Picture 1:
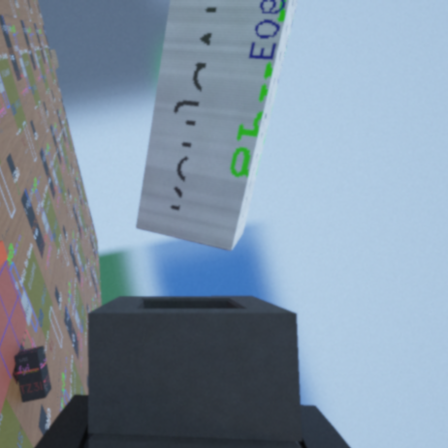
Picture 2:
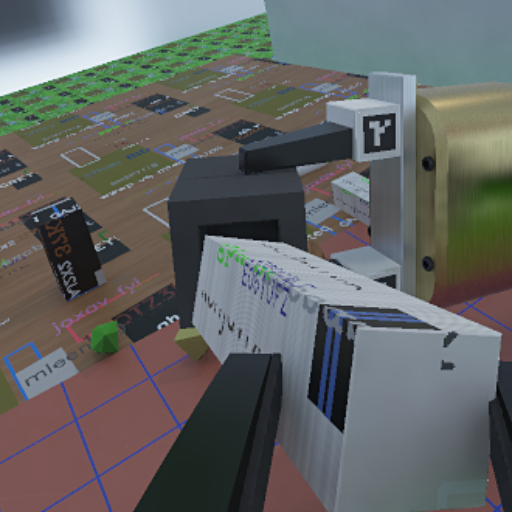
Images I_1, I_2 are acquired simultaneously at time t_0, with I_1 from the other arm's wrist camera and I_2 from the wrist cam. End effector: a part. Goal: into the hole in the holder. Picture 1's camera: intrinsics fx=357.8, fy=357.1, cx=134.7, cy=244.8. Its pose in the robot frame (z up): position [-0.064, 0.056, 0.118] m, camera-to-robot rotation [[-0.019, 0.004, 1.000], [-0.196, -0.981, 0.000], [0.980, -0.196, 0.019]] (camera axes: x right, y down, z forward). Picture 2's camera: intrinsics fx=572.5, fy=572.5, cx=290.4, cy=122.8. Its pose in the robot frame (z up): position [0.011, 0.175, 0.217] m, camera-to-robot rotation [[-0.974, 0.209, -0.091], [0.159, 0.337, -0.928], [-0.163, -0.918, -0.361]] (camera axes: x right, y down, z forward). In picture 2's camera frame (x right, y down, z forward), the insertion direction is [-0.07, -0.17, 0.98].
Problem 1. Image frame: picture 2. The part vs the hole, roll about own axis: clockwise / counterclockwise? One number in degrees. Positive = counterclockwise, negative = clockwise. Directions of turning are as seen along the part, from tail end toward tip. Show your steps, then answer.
Across its tip, its midline runs from (233, 324) to (245, 239)
Matched to the hole, that would run from (243, 323) to (235, 239)
So it's rolled about 15° clockwise
Final answer: -15
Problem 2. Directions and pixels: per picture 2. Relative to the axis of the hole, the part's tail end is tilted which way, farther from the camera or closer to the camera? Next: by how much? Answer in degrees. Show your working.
Tip at (239, 281)
50 mm back along its center line: (323, 344)
If it were straight, that would be at (234, 421)
The difference has a component of 64.1 px closer to the camera
At about 5.65 px/mm, that's 64.1 / 5.65 = 11.3 mm
Its tail end leans asin(11.3 / 50) = 13° that way, so its tip points farther from the camera
Final answer: closer, 13°
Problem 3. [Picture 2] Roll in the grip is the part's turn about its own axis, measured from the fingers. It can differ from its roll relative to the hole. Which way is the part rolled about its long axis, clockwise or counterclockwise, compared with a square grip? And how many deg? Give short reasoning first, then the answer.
Across its tip, its midline runs from (233, 324) to (245, 239)
Square in the fingers, that would run from (239, 323) to (238, 239)
So it's rolled about 9° clockwise
Final answer: clockwise, 9°
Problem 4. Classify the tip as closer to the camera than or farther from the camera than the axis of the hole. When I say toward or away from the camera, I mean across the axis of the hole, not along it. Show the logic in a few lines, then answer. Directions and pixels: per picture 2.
Picture 2: tip at (239, 281), hole at (241, 261)
Picture 1: tip at (192, 231), hole at (186, 302)
Let g be the gap along the axis, d the offset away from picture 2's camera, and s the offset to the right in picture 2
s ≈ -0.3 mm
In picture 2 it looks 4.8 mm out along the axis: 0.4 g + 0.92 d = 4.8
In picture 1 it looks 16.1 mm out along the axis: 0.99 g + 0.01 d - 0.1 s = 16.1
Solving: g = 16.3 mm, d = -1.8 mm
Final answer: closer
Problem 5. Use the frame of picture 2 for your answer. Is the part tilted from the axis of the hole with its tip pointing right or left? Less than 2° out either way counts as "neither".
left
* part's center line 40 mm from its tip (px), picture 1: (230, 39)
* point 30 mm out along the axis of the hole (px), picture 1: (183, 172)
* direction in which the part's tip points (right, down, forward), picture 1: [-0.15, 0.95, 0.27]
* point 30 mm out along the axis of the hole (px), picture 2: (239, 317)
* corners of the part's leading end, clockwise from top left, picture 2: (204, 235), (284, 243), (272, 325), (191, 322)
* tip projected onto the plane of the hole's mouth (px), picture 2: (240, 254)
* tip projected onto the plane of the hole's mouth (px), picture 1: (194, 302)
